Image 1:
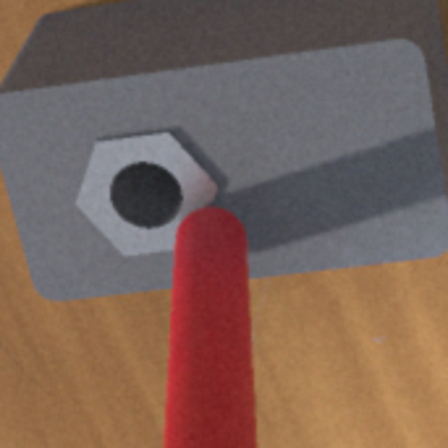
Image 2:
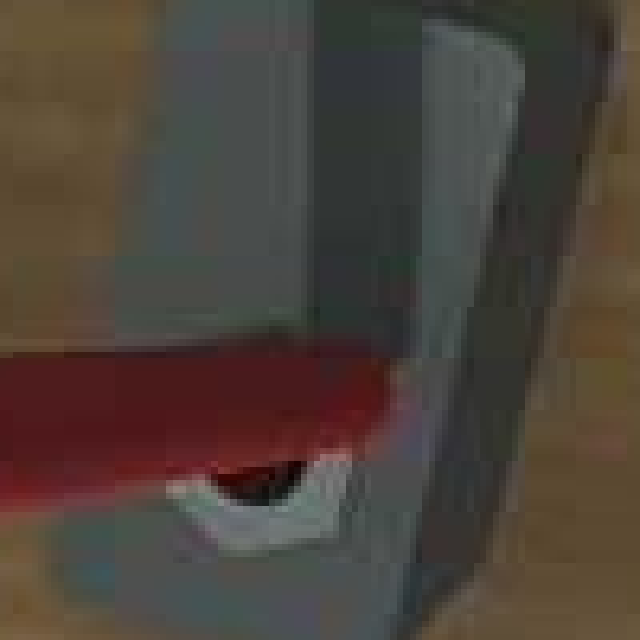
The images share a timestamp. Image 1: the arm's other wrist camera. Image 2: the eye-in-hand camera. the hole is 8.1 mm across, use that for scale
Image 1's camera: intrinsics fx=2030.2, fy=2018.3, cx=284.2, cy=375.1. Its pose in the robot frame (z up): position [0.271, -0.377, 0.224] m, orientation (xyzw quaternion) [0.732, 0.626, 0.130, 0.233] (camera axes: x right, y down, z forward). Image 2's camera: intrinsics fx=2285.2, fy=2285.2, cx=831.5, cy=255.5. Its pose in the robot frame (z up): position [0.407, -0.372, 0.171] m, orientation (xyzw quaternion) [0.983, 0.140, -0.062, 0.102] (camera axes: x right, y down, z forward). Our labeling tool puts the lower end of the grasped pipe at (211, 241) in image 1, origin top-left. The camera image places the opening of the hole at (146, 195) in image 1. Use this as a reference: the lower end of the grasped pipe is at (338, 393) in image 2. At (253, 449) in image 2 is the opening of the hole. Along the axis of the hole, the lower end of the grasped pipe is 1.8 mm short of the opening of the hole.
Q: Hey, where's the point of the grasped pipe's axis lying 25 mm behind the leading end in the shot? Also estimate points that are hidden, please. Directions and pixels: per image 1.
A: (210, 318)
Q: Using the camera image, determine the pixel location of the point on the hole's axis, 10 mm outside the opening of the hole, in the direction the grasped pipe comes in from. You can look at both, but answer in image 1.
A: (130, 236)
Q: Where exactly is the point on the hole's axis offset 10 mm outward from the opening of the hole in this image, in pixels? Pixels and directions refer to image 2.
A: (192, 490)
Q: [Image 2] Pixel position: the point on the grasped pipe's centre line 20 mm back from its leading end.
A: (190, 410)
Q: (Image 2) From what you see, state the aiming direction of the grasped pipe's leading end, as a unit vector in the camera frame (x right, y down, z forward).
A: [0.23, 0.01, 0.97]
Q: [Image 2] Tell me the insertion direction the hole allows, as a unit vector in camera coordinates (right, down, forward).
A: [0.15, -0.18, 0.97]
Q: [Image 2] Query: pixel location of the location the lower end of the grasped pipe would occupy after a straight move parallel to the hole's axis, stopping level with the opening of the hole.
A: (348, 386)
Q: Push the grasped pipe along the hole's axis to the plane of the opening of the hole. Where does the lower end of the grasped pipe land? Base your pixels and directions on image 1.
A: (213, 233)
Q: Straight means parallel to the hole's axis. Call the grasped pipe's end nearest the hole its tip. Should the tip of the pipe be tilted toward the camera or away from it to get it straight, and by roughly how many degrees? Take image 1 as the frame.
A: Toward the camera, 10.9°
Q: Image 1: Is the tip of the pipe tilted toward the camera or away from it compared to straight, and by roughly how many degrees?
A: Away from the camera, 10.9°
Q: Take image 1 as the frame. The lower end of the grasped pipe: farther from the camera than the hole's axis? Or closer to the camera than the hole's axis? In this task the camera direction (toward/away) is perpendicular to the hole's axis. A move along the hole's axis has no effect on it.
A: Farther
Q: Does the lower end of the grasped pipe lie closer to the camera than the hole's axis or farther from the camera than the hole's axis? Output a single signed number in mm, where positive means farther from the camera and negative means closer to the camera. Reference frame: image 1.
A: 1.8
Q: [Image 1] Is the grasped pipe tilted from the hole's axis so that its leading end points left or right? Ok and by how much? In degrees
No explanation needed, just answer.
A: 4.5 degrees left
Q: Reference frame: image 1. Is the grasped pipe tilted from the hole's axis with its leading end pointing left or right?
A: Left
